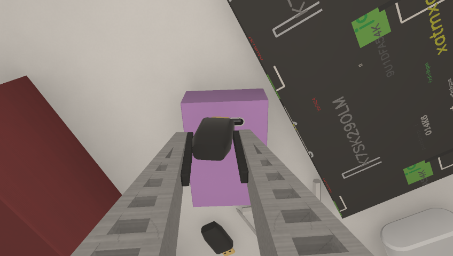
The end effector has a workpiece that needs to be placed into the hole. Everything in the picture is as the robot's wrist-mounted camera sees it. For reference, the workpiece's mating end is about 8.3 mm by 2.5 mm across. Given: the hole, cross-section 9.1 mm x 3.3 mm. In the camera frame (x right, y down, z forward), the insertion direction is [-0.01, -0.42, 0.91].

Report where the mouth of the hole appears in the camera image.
(233,122)
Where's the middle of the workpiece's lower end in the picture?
(220,119)
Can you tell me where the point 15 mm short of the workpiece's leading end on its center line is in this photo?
(214,134)
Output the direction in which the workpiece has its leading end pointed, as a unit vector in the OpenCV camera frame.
[0.11, -0.42, 0.90]
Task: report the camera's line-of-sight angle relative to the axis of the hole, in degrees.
24
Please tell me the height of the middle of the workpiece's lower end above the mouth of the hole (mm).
5.5
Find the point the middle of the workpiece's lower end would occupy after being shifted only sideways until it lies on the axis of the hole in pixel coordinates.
(233,127)
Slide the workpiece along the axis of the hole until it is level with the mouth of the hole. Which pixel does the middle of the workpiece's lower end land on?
(220,114)
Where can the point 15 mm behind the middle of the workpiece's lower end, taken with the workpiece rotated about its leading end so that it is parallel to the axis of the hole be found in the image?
(219,134)
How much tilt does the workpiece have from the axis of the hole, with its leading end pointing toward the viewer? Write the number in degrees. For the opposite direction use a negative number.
0
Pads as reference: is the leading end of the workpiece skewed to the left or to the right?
Right
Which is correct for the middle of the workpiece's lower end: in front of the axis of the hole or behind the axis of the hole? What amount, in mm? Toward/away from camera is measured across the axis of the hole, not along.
3.9 mm in front
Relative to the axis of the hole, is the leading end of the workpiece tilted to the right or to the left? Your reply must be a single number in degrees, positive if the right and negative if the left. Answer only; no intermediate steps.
7
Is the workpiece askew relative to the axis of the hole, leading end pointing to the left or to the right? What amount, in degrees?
7 degrees right
